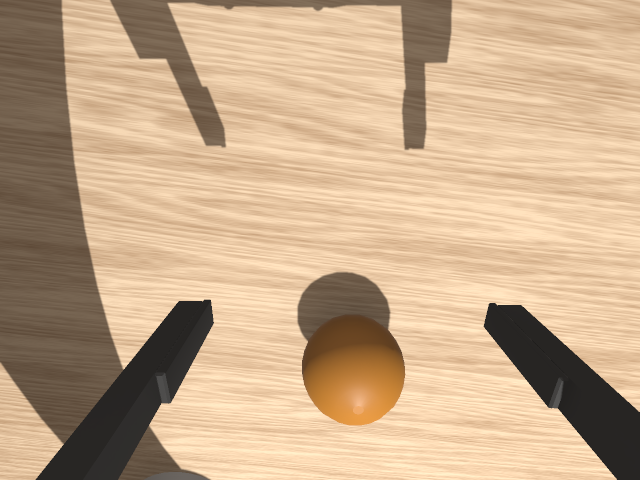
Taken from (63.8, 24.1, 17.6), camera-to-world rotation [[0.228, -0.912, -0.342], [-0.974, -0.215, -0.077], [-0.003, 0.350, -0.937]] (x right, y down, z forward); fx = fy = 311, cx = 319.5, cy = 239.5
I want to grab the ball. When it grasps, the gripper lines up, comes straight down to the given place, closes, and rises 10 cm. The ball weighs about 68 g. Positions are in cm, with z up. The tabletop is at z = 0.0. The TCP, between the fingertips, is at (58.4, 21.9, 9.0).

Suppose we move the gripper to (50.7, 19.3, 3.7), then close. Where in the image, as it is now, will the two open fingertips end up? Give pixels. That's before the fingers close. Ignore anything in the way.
(272, 378) and (426, 380)

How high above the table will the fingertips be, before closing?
3.7 cm

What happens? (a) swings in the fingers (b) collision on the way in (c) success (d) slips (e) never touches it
c
